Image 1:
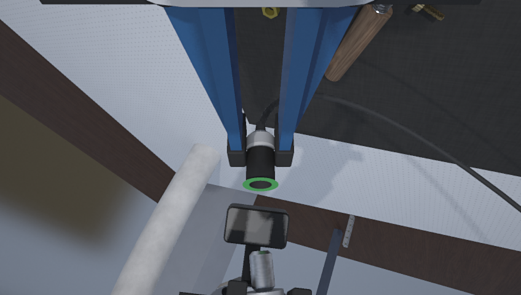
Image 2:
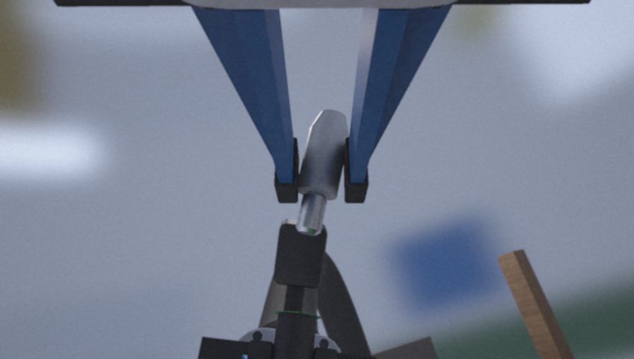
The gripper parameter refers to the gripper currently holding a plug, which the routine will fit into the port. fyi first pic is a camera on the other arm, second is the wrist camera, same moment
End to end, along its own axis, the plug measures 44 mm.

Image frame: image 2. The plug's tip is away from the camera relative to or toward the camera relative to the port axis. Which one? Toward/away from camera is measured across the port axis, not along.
Toward
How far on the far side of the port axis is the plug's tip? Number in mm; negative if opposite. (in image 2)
-2.2
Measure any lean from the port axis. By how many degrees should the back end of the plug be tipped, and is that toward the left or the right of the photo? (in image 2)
6°, toward the left.
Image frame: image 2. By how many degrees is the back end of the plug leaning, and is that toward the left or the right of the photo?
6°, toward the right.
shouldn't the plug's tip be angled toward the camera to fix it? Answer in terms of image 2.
yes
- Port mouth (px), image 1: (260, 184)
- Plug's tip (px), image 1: (260, 251)
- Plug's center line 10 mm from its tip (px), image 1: (262, 279)
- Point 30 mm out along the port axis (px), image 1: (260, 260)
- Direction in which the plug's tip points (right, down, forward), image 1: [-0.09, -0.94, 0.32]
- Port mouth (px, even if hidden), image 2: (297, 315)
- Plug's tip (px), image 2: (307, 233)
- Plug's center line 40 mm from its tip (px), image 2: (331, 126)
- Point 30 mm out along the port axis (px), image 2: (308, 224)
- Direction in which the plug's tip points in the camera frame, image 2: [-0.21, 0.94, -0.28]
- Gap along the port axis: 26.1 mm
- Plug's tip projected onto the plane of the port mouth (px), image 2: (297, 314)
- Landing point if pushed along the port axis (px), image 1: (260, 186)
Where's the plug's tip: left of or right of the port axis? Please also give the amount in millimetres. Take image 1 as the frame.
Left, 0.1 mm
